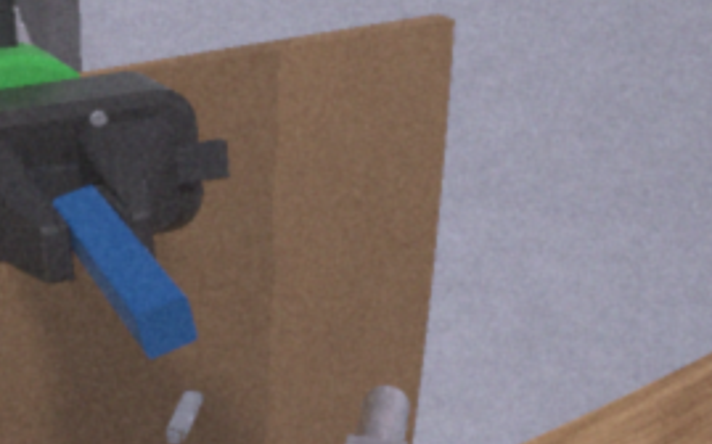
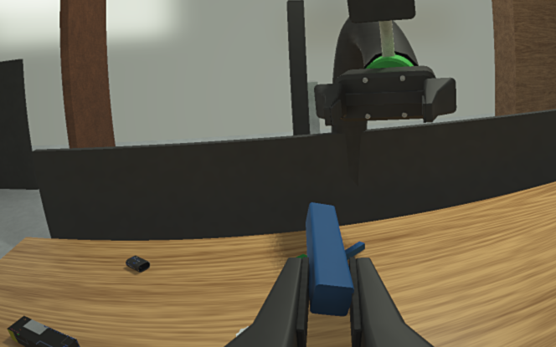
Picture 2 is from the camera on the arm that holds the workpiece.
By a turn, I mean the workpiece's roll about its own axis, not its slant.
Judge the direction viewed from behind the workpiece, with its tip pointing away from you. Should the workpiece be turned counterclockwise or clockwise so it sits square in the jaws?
Counterclockwise
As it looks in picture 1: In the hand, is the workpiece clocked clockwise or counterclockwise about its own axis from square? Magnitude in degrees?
11° counterclockwise
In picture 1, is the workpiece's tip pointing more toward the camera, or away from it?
Toward
